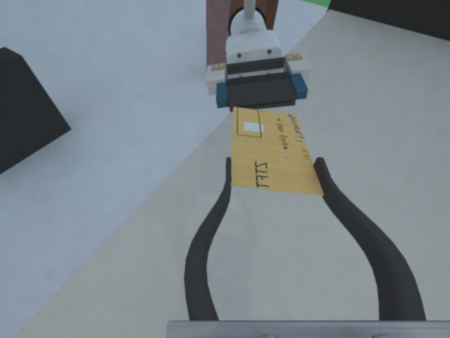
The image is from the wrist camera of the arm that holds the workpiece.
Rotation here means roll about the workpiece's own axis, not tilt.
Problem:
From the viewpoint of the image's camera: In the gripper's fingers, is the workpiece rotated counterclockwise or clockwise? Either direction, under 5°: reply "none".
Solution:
clockwise
